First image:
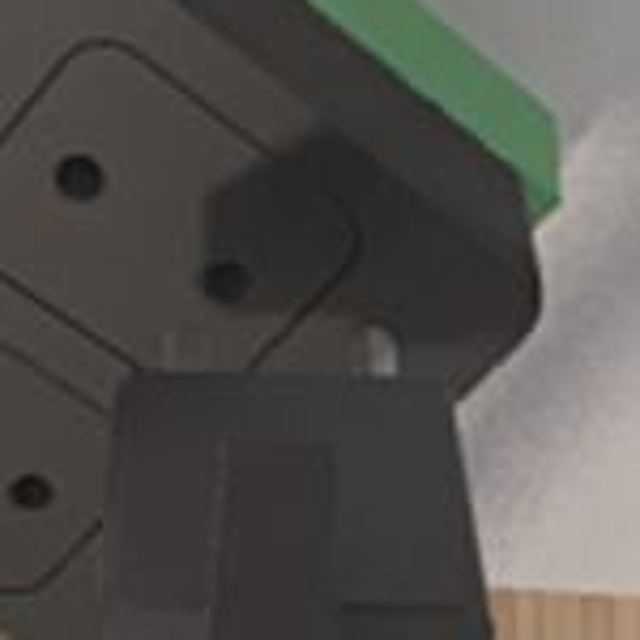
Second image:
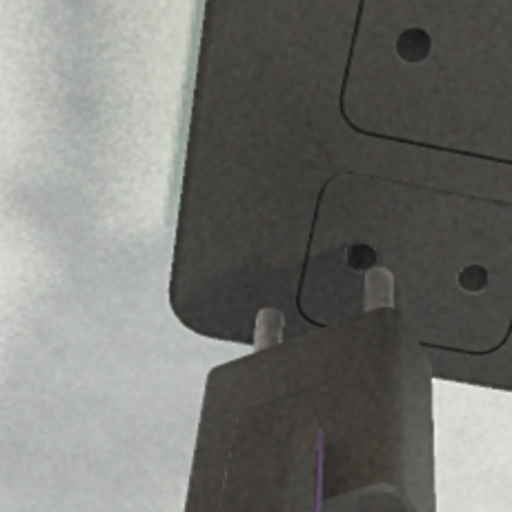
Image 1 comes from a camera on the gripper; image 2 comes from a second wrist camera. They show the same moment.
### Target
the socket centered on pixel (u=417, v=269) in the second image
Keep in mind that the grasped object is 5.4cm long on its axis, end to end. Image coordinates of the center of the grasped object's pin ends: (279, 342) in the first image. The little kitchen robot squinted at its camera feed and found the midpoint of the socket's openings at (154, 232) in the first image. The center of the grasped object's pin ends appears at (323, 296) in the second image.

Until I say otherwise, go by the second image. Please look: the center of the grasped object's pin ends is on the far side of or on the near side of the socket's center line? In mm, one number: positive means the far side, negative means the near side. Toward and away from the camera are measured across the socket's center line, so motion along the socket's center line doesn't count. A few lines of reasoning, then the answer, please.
The second image: tip at (323, 296), socket at (417, 269)
The first image: tip at (279, 342), socket at (154, 232)
Let g be the gap along the axis, d the offset away from the second image's camera, and s the offset to the right in the second image
s ≈ -15.0 mm
In the second image it looks 3.5 mm out along the axis: 0.54 g + 0.84 d + 0.06 s = 3.5
In the first image it looks 9.3 mm out along the axis: 0.49 g - 0.83 d - 0.28 s = 9.3
Solving: g = 9.2 mm, d = -0.7 mm
=> -0.7
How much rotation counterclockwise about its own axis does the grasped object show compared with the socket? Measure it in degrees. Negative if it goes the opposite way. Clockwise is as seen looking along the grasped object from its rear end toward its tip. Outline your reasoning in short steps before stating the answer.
Across its tip, its midline runs from (259, 320) to (391, 271)
Matched to the socket, that would run from (251, 283) to (395, 309)
So it's rolled about 37° counterclockwise
=> 37
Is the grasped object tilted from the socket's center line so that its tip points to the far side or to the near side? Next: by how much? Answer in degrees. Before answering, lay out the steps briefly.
If it were straight, the grasped object would be seen about 34° from end-on
It's seen about 37° from end-on
Its rear end leans 37 - 34 = 3° to the far side, so its tip points to the near side
=> 3° to the near side
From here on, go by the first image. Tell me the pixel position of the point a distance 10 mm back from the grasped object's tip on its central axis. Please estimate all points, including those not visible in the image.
(281, 393)
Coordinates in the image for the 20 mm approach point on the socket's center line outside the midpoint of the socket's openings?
(142, 335)
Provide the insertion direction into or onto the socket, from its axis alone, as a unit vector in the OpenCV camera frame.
[0.00, -0.63, 0.78]
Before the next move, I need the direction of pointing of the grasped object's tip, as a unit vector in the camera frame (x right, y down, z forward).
[-0.03, -0.60, 0.80]
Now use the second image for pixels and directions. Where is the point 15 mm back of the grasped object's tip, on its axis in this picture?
(319, 357)
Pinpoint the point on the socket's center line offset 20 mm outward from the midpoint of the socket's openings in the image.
(420, 342)
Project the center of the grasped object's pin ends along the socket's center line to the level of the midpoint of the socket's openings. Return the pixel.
(325, 264)
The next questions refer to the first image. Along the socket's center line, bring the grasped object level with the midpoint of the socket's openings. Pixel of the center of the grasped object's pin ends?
(280, 296)
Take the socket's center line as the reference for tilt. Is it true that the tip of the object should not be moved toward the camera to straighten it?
No
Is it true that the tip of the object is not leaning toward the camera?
Yes
